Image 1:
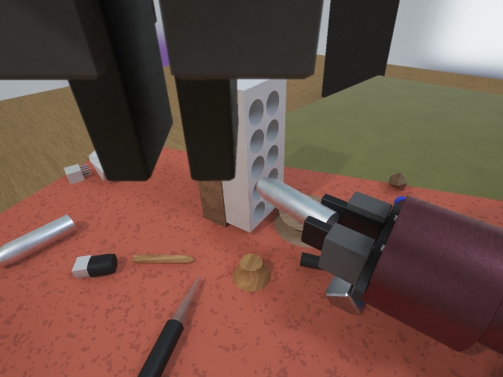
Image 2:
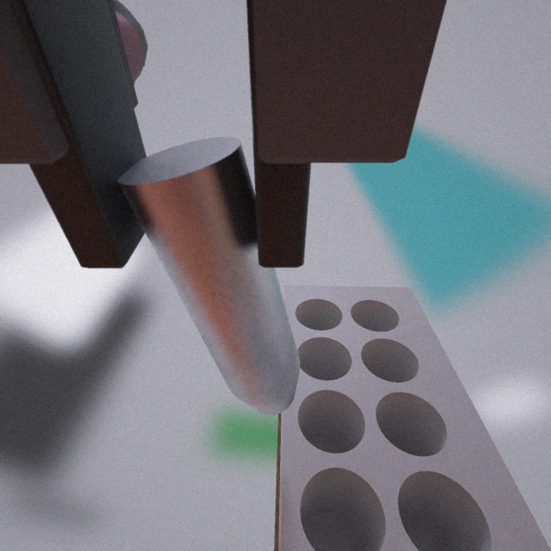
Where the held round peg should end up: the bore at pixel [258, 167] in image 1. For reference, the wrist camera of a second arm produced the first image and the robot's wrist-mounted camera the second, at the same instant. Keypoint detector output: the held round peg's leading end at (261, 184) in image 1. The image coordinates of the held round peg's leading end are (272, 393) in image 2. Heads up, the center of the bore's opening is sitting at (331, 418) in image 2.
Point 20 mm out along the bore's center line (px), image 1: (275, 172)

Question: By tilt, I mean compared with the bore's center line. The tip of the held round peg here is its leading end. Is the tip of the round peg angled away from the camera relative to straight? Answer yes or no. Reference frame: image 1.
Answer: yes

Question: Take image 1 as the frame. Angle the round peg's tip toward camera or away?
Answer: toward
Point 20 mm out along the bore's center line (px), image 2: (337, 384)
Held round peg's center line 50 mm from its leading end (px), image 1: (304, 209)
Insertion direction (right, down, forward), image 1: [-0.82, -0.29, 0.49]

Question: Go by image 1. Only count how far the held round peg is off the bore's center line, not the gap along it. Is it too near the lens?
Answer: Yes

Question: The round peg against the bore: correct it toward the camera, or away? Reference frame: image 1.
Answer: away
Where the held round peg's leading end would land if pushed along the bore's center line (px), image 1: (246, 179)
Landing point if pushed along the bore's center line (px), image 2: (273, 423)
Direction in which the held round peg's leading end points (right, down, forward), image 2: [0.21, 0.78, 0.59]

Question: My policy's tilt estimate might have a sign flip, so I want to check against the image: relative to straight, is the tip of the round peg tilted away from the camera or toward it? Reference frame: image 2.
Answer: The tip is tilted away from the camera.
